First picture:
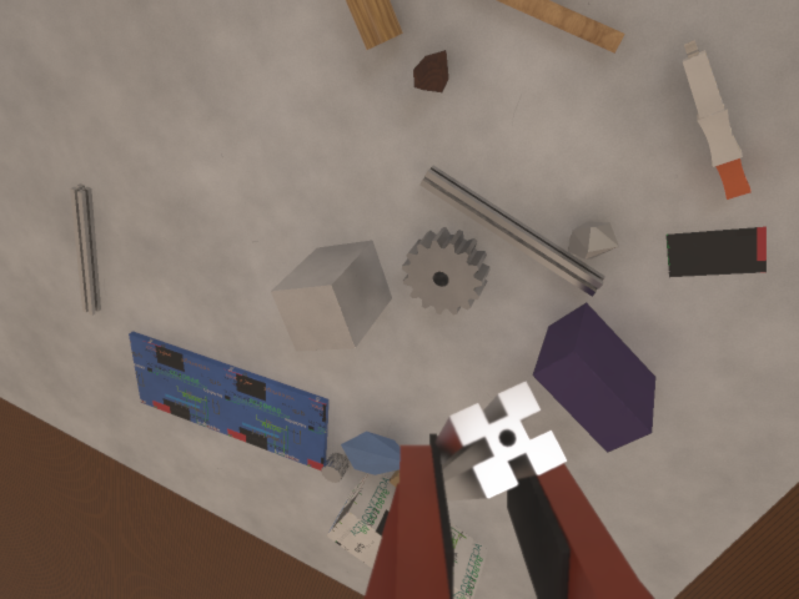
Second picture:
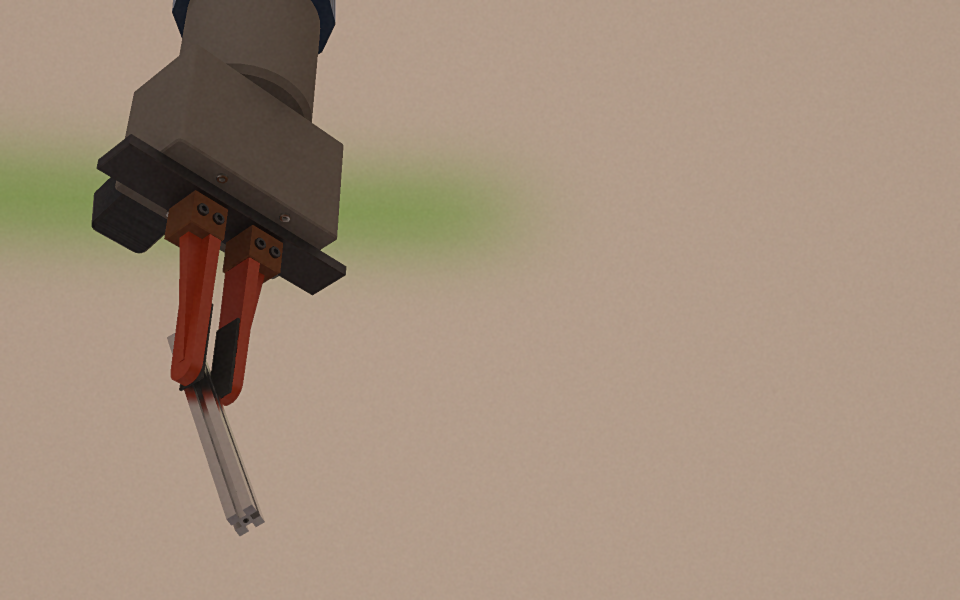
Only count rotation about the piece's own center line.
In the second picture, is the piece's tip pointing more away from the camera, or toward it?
Toward
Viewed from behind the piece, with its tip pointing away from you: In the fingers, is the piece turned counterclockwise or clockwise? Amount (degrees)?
Counterclockwise, 24°
